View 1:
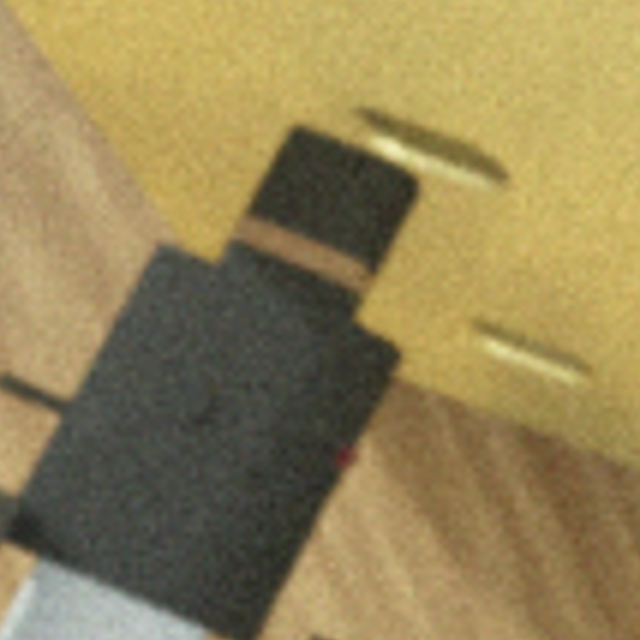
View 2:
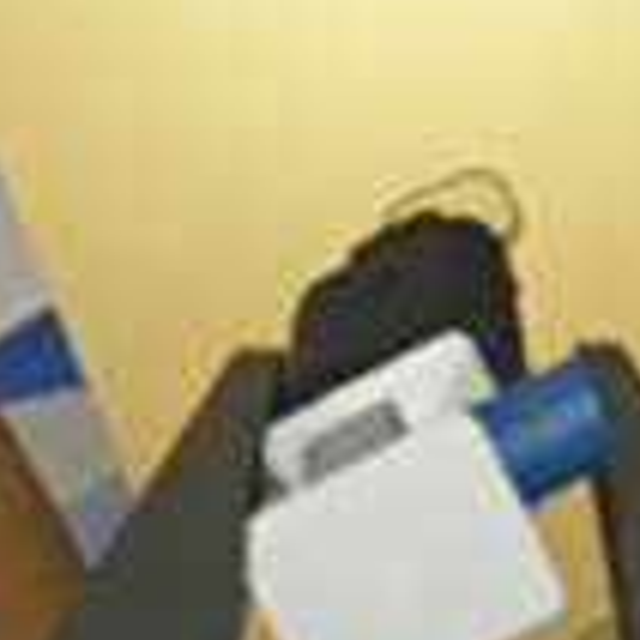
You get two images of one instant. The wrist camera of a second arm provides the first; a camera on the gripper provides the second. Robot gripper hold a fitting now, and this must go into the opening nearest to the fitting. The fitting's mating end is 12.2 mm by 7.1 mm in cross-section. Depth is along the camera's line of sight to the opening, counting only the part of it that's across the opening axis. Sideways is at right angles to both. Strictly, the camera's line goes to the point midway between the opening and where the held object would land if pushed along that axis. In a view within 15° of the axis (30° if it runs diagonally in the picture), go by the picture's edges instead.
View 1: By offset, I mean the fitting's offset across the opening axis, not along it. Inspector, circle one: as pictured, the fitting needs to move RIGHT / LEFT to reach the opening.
Right

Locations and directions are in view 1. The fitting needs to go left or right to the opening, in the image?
Right

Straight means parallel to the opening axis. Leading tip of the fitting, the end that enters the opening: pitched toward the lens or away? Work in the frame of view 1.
Toward the lens

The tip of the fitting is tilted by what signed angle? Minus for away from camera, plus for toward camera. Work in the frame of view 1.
+6°

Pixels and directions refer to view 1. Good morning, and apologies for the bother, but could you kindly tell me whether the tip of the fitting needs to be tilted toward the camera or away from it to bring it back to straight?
Away
